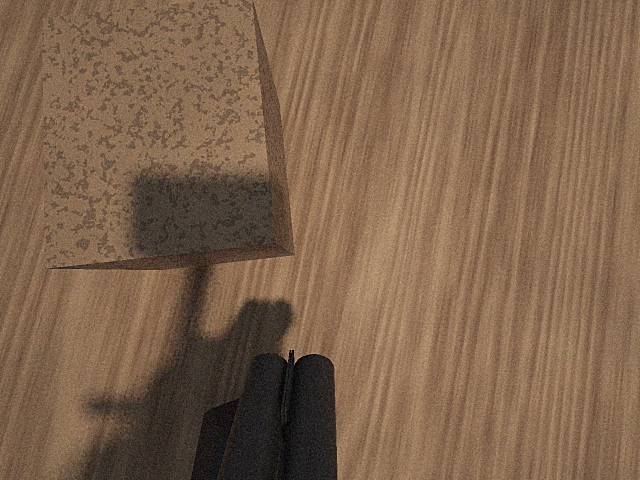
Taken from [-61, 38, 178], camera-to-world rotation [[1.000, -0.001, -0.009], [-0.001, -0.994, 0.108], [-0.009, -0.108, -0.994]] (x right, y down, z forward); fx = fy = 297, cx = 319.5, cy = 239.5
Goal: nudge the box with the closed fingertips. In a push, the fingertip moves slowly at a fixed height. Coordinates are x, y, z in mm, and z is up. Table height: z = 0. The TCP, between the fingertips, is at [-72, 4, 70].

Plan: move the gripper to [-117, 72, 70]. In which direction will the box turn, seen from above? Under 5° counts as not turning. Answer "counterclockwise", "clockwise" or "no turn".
no turn

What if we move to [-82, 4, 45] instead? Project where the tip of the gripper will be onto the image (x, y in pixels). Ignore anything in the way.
[276, 349]

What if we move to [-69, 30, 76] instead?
[301, 294]

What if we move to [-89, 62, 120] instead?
[188, 153]
